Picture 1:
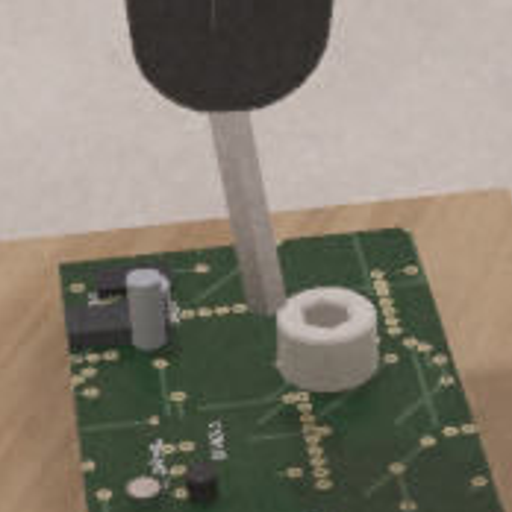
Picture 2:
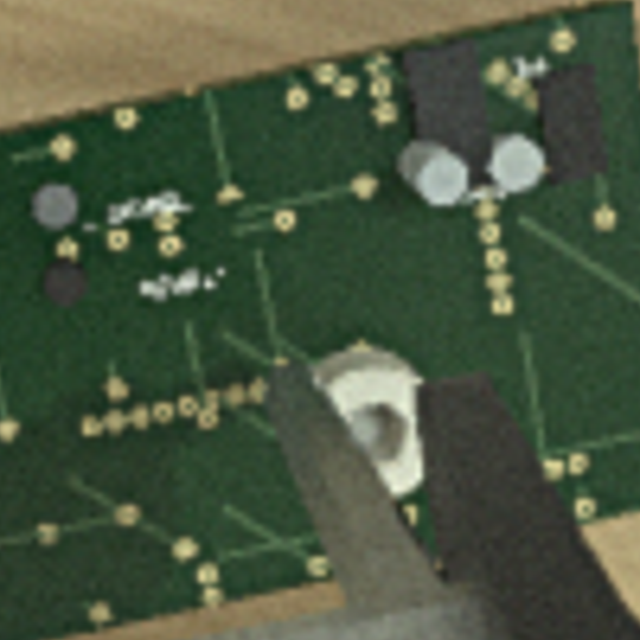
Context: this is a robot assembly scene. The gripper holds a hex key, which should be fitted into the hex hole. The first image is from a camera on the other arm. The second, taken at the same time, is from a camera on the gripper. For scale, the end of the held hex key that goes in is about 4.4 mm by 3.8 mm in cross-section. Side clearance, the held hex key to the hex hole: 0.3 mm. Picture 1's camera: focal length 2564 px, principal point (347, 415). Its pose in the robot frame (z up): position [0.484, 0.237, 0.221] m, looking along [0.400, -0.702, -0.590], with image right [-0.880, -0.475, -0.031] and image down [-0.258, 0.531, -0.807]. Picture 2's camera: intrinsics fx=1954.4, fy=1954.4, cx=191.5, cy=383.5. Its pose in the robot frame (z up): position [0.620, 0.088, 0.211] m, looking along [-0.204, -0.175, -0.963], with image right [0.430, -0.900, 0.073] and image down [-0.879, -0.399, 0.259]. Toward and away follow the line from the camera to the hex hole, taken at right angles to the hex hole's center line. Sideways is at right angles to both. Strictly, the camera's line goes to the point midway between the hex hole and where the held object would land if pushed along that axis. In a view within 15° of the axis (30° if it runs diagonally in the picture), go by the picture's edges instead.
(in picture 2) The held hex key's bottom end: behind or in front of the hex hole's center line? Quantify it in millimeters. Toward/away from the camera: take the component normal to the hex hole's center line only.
7.8 mm in front
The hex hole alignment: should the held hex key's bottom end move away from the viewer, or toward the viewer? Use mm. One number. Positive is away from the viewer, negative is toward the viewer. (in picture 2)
7.8
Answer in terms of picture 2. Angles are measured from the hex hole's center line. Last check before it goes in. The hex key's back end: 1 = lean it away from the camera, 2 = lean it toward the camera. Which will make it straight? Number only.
1
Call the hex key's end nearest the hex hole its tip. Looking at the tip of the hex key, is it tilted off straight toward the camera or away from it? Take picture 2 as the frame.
Away
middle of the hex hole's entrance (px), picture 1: (326, 313)
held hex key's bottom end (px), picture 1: (267, 304)
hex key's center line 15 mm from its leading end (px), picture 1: (241, 178)
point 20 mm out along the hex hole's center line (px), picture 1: (318, 143)
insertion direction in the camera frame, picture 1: [0.03, 0.81, 0.59]
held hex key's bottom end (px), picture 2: (291, 389)
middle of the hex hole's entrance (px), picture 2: (374, 436)
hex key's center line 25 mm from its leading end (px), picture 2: (327, 457)
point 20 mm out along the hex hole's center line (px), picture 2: (425, 527)
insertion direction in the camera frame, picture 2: [-0.07, -0.26, 0.96]
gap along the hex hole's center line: 5.6 mm
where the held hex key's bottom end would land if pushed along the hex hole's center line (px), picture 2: (282, 369)
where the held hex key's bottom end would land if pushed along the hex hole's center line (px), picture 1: (270, 351)
